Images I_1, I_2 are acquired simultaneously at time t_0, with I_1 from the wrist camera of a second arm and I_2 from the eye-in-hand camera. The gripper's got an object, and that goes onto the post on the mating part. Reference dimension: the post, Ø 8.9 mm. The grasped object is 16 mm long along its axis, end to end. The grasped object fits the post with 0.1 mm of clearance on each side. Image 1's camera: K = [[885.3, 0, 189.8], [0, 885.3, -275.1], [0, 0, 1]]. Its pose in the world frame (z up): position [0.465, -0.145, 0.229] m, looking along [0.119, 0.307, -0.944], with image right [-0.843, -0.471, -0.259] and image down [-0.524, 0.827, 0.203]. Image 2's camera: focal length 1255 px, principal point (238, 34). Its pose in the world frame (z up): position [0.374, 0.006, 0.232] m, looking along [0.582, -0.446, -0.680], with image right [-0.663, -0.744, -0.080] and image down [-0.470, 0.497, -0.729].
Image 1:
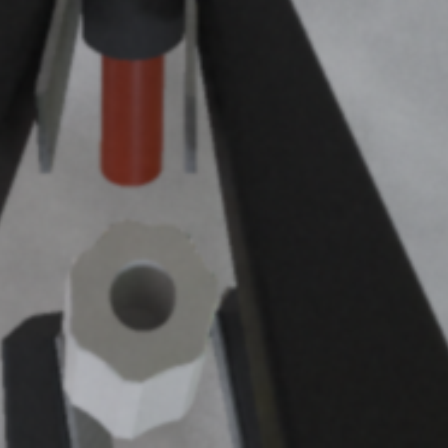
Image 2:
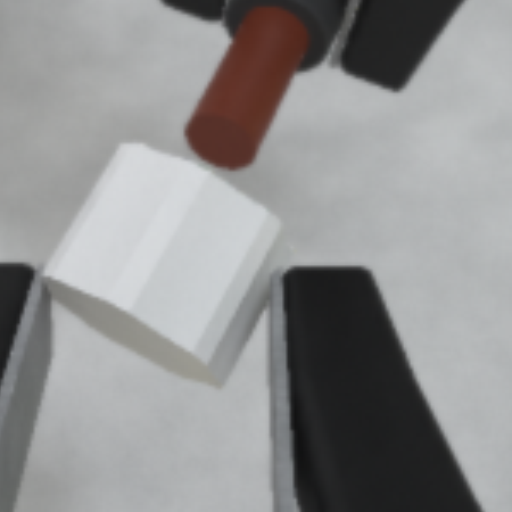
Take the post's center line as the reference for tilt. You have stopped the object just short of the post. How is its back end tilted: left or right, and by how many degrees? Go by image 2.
Left, 3°
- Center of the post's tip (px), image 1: (131, 165)
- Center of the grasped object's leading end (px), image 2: (204, 199)
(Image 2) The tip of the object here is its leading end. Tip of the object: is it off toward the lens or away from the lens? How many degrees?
Toward the lens, 22°
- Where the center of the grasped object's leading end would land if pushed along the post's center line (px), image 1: (144, 202)
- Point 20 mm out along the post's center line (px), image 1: (130, 289)
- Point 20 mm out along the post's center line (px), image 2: (153, 273)
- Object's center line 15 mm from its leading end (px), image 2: (131, 327)
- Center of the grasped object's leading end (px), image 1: (143, 294)
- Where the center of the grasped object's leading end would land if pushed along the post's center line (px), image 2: (249, 108)
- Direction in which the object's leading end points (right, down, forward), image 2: [0.47, -0.80, 0.38]
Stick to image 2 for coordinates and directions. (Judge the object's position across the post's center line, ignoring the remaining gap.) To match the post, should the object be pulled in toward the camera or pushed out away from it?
Pushed out
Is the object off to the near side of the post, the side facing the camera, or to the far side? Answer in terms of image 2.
near
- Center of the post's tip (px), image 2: (220, 142)
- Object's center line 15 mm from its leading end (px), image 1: (133, 347)
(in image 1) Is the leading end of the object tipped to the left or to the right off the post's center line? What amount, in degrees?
Right, 5 deg
